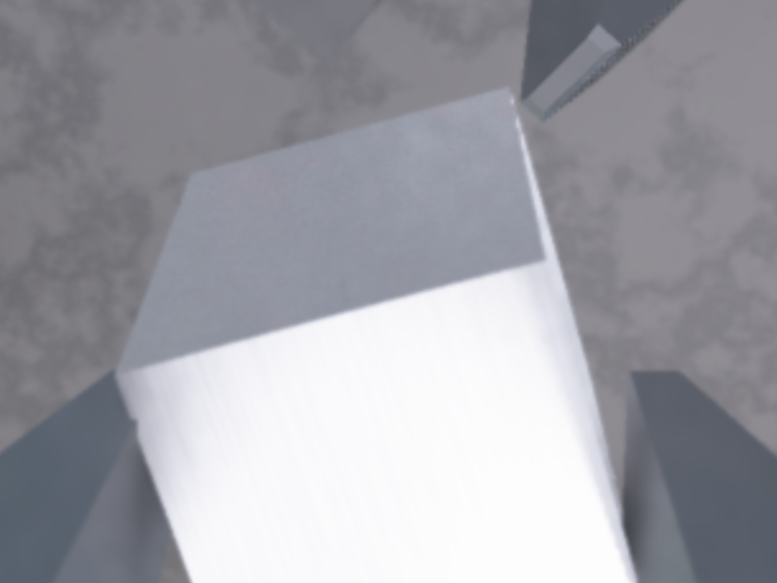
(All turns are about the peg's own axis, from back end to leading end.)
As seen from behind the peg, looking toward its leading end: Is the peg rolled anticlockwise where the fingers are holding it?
yes
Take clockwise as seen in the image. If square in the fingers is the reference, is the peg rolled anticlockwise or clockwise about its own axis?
anticlockwise
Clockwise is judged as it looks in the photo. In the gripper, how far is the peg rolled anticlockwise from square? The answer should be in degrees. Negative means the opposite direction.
16
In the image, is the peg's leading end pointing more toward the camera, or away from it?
away
